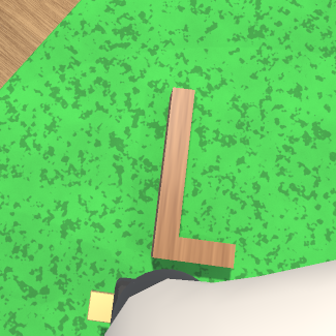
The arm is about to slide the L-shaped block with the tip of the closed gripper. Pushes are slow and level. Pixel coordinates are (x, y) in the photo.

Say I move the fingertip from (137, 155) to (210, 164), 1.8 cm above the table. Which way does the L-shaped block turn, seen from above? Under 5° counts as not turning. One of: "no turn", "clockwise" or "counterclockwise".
clockwise
